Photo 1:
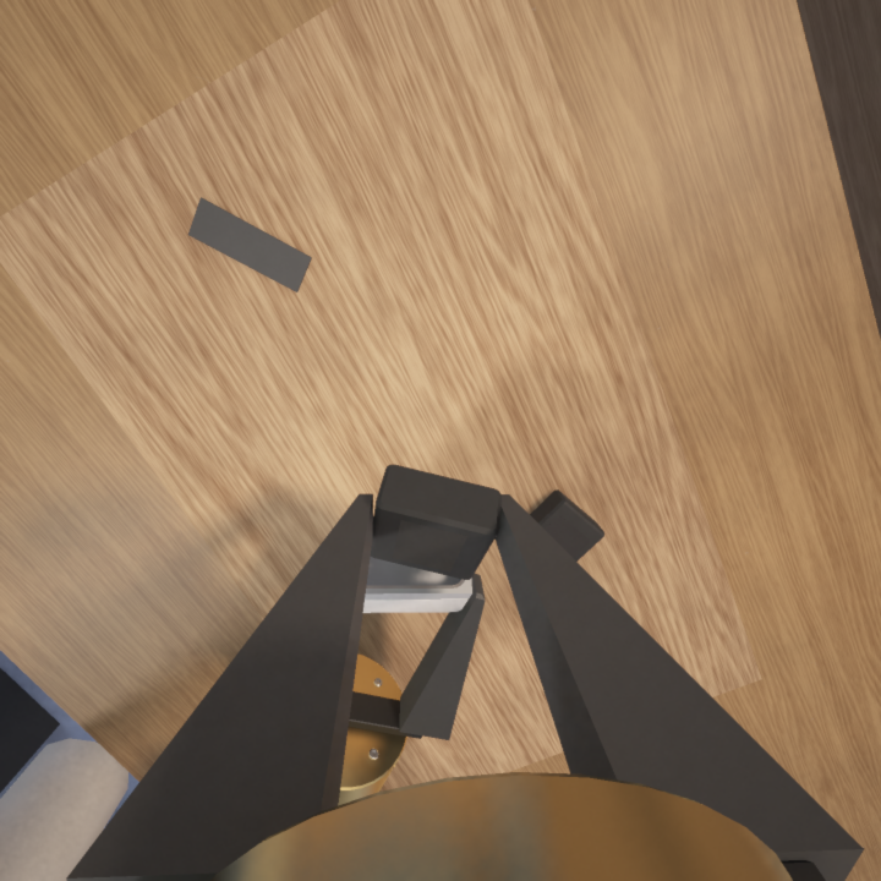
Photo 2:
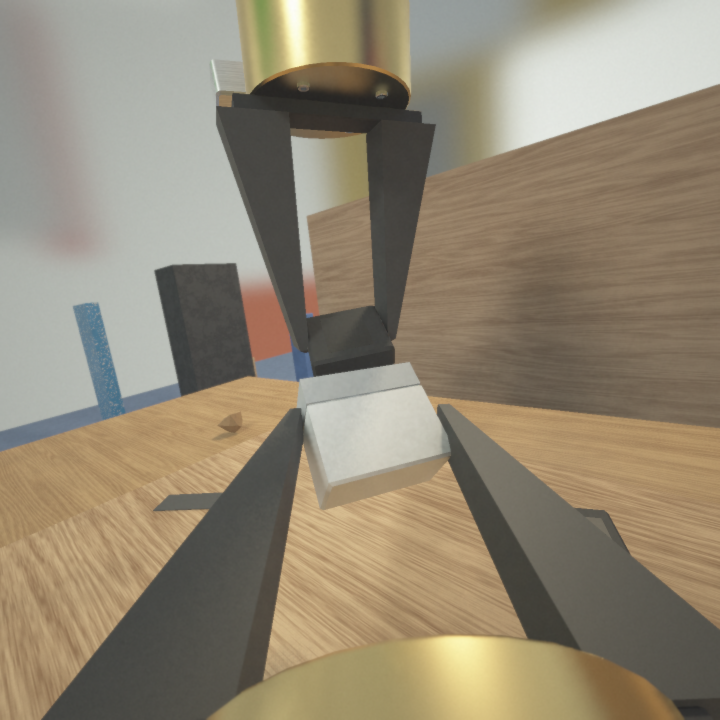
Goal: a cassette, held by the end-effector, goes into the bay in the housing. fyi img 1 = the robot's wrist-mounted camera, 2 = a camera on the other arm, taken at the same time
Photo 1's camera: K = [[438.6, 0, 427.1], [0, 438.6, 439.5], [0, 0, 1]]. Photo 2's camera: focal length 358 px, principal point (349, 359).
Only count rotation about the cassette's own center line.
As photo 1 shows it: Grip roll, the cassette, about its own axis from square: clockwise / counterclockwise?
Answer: Clockwise
